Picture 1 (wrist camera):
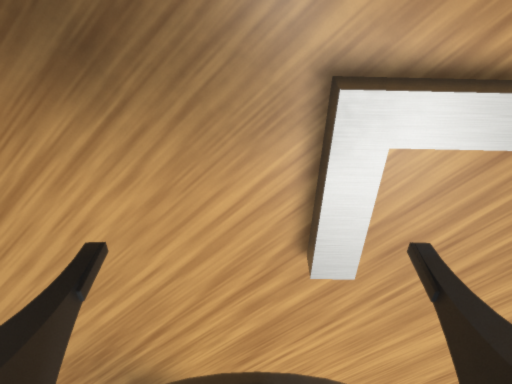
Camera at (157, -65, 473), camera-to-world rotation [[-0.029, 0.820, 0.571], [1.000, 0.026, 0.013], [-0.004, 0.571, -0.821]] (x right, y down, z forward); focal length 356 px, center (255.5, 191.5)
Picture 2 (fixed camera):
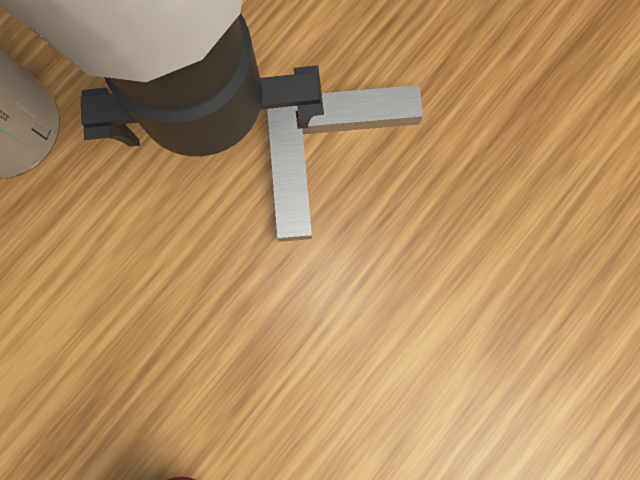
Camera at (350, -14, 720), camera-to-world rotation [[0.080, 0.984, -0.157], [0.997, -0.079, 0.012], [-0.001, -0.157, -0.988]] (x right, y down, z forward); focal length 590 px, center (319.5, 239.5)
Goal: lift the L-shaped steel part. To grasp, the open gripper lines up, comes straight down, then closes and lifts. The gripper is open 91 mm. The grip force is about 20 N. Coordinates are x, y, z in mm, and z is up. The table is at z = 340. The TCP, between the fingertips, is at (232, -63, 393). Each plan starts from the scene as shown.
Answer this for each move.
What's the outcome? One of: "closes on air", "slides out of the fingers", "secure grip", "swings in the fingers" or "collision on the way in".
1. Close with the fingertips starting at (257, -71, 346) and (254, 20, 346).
secure grip
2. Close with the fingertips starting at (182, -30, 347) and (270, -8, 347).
secure grip
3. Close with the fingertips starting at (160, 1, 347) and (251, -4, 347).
secure grip
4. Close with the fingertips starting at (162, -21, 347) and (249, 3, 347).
secure grip
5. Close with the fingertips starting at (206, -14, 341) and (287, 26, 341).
collision on the way in
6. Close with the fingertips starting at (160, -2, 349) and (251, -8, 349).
secure grip
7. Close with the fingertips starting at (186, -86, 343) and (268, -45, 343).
closes on air
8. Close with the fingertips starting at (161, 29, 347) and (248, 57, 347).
swings in the fingers
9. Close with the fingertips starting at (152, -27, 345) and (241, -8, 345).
secure grip
